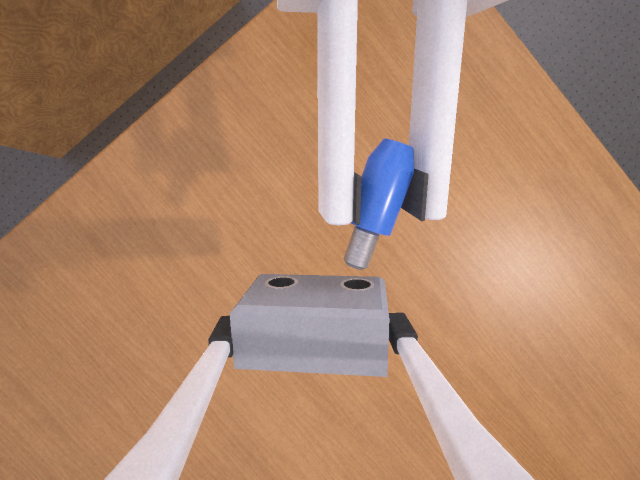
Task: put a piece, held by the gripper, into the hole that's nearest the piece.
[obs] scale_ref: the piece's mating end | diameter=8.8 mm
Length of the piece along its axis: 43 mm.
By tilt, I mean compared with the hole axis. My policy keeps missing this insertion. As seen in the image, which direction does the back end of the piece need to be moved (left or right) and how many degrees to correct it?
Left, 19 degrees
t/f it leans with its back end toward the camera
false
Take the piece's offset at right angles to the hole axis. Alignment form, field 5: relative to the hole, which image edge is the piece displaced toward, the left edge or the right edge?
Left edge
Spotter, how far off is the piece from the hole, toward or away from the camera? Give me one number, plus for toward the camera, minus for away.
+4.6 mm
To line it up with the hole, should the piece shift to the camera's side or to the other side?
the other side
